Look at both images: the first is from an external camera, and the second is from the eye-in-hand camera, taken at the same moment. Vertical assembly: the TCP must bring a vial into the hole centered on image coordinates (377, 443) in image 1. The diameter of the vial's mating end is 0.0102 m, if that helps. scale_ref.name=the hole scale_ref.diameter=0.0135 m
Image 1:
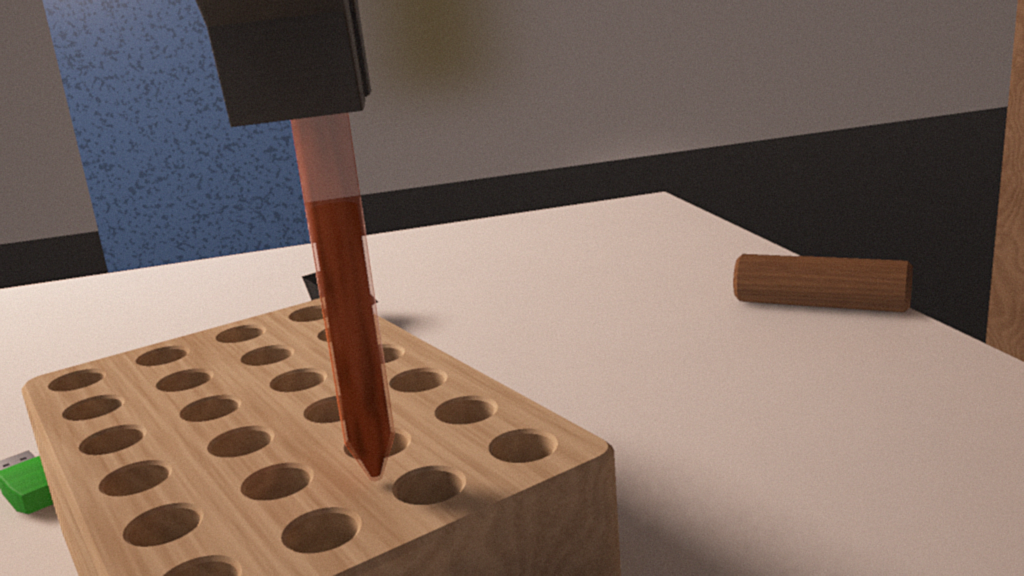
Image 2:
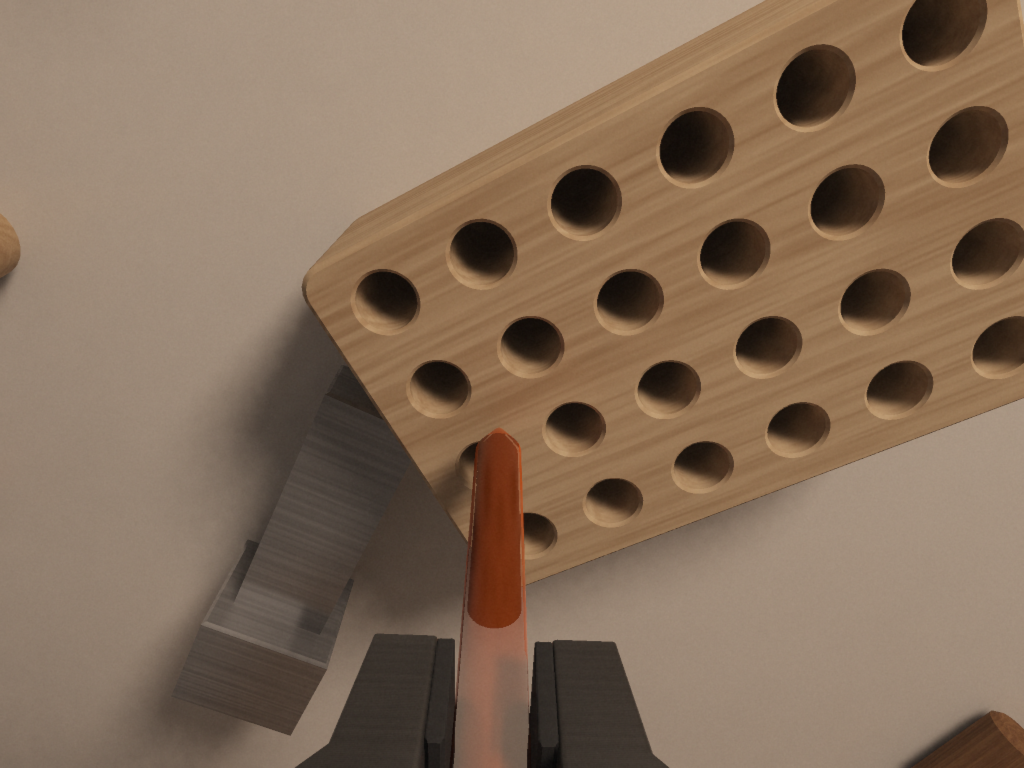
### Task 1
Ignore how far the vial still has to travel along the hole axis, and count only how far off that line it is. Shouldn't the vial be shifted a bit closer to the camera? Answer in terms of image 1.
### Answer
No
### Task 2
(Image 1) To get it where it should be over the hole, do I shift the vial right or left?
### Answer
right
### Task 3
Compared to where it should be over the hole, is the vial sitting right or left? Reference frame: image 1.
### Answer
left
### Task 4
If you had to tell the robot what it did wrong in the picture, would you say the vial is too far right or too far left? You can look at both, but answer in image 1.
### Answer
I'd say it's too far left.
